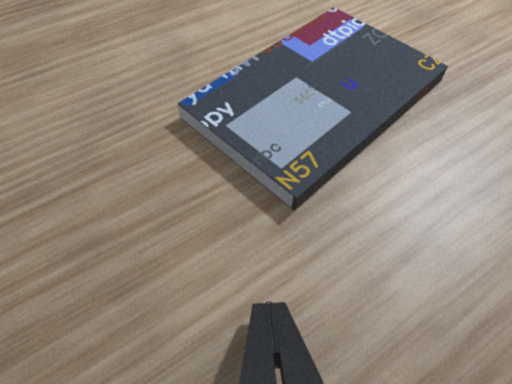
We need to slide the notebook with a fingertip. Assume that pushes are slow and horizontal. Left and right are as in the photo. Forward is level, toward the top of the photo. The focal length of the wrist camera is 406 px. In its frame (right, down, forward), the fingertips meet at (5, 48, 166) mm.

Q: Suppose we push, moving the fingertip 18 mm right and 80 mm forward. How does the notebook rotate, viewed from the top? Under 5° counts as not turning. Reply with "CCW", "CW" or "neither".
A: neither

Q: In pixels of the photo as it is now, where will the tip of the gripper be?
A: (301, 158)

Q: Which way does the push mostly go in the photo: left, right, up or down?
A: up

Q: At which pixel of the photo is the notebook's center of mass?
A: (317, 91)

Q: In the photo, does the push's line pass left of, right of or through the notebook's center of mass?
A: Through it

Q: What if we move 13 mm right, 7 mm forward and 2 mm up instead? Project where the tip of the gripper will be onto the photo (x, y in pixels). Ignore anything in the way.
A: (299, 291)

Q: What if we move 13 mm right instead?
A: (300, 308)

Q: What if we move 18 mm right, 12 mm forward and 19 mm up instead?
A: (315, 262)

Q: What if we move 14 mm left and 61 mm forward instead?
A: (238, 187)
